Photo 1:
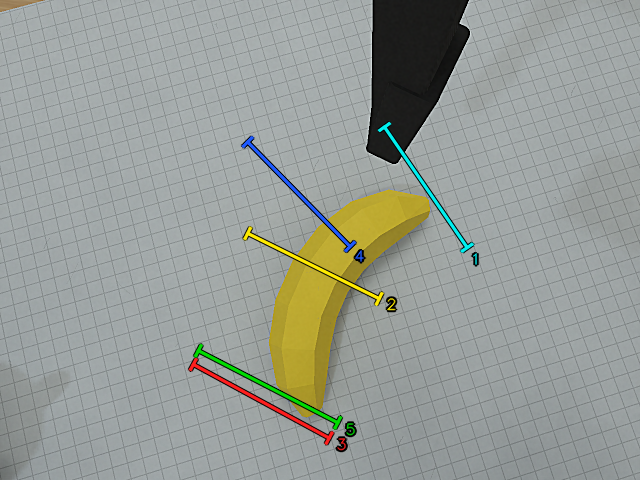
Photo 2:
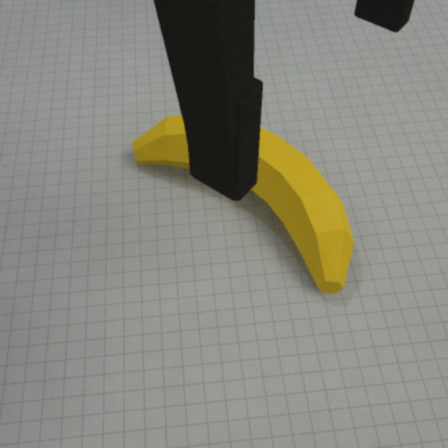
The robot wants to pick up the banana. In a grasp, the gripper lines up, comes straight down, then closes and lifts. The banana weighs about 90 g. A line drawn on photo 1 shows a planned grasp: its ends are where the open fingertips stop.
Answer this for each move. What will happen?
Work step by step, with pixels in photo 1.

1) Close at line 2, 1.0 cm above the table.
Open fingertips: (247, 233) and (379, 298)
Way in: clear.
The fingers overlap it by 2.1 cm from their tips.
Width at the pads: 3.6 cm
Once gripped, the pads press on it head-on.
Weight: about 90 g
Center of mass: (332, 283), 0.8 cm horizontally from the middle of where it's gripped
The pads can hold that.
Answer: It's held firmly, and lifts cleanly.
